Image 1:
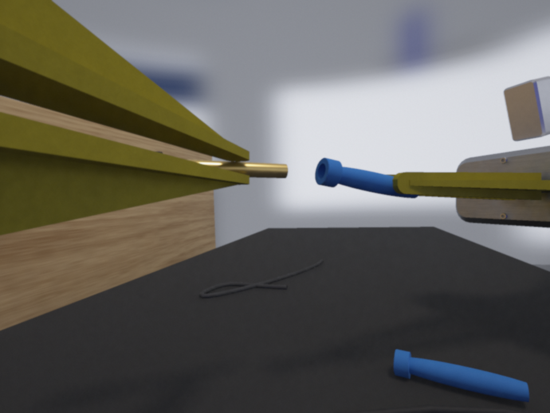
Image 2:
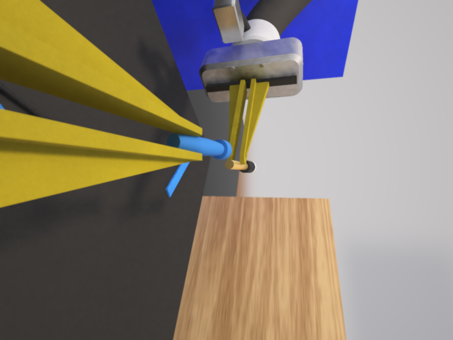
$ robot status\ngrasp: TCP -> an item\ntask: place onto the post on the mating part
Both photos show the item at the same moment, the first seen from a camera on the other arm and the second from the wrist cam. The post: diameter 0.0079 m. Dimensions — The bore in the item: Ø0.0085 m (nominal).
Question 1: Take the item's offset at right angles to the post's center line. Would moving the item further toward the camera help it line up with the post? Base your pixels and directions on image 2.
Yes

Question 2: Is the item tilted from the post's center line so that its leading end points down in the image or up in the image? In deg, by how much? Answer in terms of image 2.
Up, 2.8°

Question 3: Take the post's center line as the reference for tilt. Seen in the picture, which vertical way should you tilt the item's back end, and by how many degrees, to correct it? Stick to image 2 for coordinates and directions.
Up, 2.8°

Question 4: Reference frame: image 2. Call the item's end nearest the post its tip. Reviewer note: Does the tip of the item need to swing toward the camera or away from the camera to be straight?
The tip needs to swing 8.2° away from the camera.

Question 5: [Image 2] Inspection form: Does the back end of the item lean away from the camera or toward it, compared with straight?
The back end leans 8.2° away from the camera.

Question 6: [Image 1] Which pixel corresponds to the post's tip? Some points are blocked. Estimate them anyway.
[285, 171]

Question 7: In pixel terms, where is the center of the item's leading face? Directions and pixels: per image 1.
[321, 171]

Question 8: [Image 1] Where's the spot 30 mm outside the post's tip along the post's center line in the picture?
[333, 173]

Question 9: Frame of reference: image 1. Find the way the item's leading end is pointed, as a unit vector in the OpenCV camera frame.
[-0.93, -0.15, -0.34]

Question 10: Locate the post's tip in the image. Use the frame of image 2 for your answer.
[229, 164]

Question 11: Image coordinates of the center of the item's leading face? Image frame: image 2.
[223, 150]

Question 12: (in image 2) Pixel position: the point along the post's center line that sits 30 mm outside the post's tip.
[218, 163]

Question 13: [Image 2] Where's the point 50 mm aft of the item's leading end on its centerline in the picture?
[187, 144]

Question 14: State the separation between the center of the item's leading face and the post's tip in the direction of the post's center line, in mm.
16.2 mm

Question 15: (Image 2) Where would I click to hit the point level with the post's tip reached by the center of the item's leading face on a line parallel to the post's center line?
[228, 151]

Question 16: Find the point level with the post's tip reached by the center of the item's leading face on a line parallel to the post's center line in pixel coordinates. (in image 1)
[293, 170]
